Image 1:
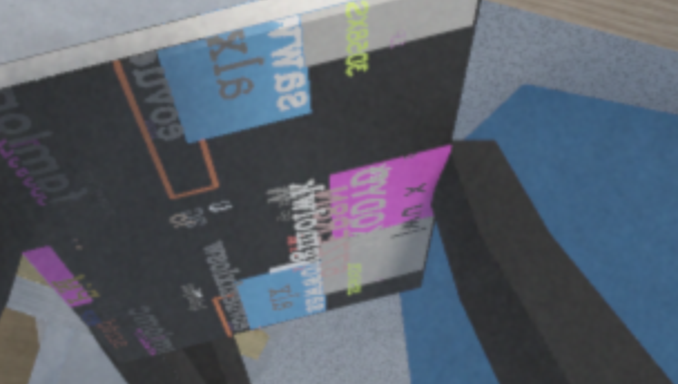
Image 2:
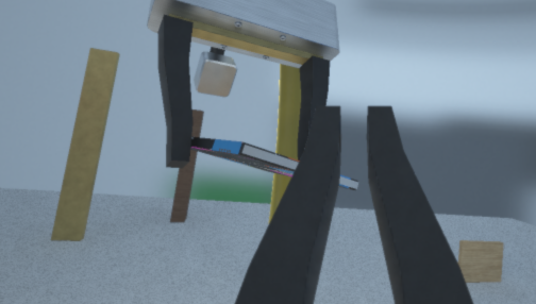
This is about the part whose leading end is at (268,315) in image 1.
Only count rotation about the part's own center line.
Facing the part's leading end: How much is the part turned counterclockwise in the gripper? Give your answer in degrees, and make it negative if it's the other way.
-12
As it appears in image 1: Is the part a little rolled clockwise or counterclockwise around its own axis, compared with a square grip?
counterclockwise
